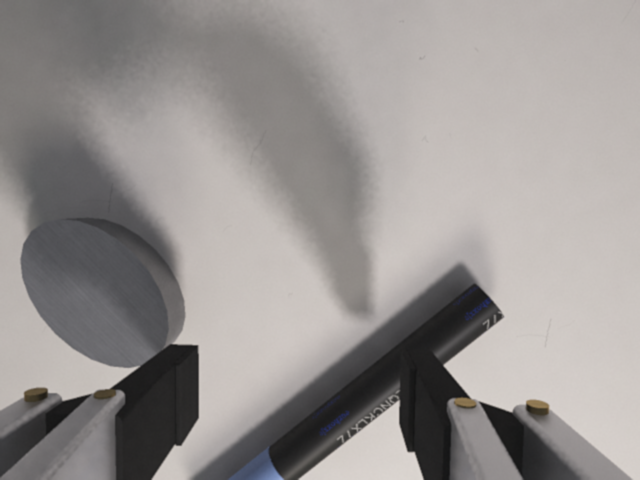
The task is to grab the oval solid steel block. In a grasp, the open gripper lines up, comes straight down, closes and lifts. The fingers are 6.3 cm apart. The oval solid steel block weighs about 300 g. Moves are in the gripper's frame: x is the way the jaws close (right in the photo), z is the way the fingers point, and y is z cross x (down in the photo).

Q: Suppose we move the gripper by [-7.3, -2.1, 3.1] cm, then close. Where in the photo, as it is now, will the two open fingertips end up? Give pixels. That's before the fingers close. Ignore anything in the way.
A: [32, 293] and [196, 296]

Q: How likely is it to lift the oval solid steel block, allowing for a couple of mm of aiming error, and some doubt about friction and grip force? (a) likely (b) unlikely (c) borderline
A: a
